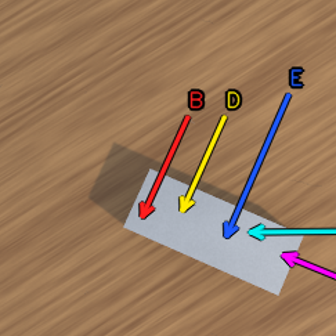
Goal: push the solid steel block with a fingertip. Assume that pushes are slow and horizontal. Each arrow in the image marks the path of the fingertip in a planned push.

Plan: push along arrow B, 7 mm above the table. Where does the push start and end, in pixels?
From (187, 117) to (142, 216)

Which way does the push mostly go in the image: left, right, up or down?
down

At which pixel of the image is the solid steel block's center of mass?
(214, 232)

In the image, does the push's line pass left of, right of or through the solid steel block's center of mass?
Left of it

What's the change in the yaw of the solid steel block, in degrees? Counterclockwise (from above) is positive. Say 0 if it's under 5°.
32
